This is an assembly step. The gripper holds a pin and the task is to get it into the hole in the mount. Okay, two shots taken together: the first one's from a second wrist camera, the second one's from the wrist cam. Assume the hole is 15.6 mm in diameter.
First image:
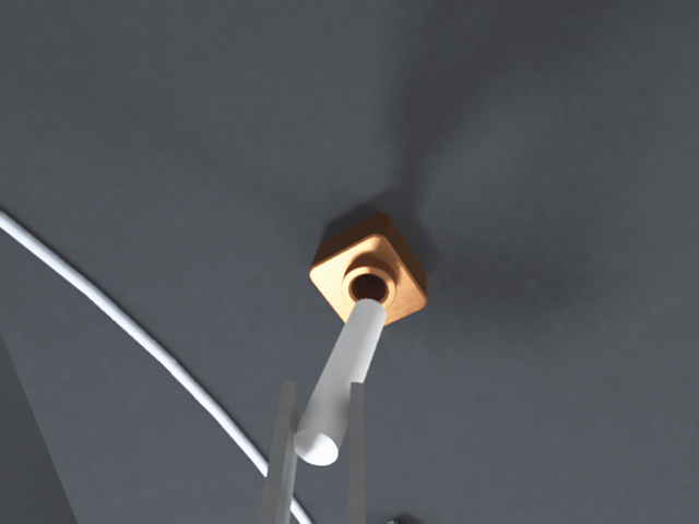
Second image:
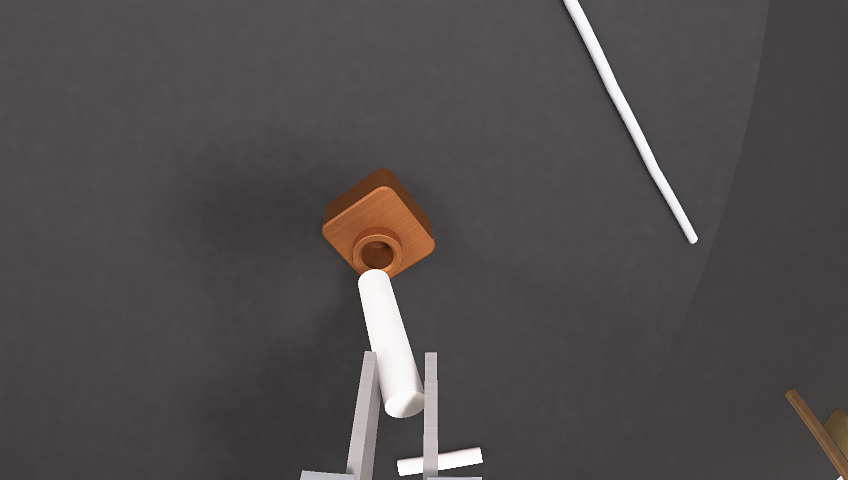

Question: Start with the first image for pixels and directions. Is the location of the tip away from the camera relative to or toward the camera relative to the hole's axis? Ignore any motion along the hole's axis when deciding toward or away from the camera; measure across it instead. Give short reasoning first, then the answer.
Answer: The first image: tip at [369, 313], hole at [368, 290]
The second image: tip at [373, 282], hole at [377, 257]
Let g be the gap along the axis, d the offset away from the first image's camera, and s the offset to the right in the first image
s ≈ 1.8 mm
In the first image it looks 9.0 mm out along the axis: 0.55 g + 0.83 d - 0.01 s = 9.0
In the second image it looks 11.1 mm out along the axis: 0.54 g - 0.84 d - 0.06 s = 11.1
Solving: g = 18.5 mm, d = -1.4 mm
=> Toward
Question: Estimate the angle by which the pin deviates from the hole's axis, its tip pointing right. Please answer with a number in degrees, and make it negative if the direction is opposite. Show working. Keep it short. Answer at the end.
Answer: Tip at [369, 313]
50 mm back along its center line: [333, 400]
If it were straight, that would be at [355, 404]
The difference has a component of 21.9 px left
At about 3.13 px/mm, that's 21.9 / 3.13 = 7.0 mm
Its tail end leans asin(7.0 / 50) = 8° that way, so its tip points right
=> +8
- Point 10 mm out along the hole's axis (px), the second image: [377, 269]
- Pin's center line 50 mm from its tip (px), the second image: [394, 363]
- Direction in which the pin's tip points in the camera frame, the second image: [-0.23, -0.50, 0.83]
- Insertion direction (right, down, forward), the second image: [-0.10, -0.50, 0.86]
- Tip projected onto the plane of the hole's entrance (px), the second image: [373, 259]
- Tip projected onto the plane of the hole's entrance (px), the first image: [372, 288]
